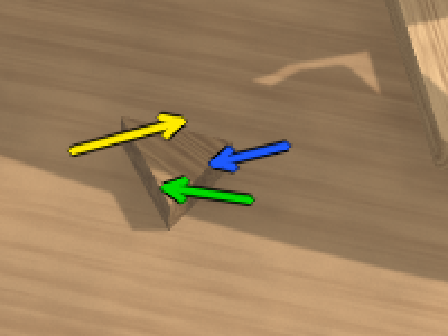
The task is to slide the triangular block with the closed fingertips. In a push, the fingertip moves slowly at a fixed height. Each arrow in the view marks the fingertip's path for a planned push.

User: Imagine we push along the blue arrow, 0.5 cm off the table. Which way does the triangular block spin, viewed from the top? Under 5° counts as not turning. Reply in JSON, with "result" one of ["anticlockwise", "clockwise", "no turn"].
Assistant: {"result": "no turn"}
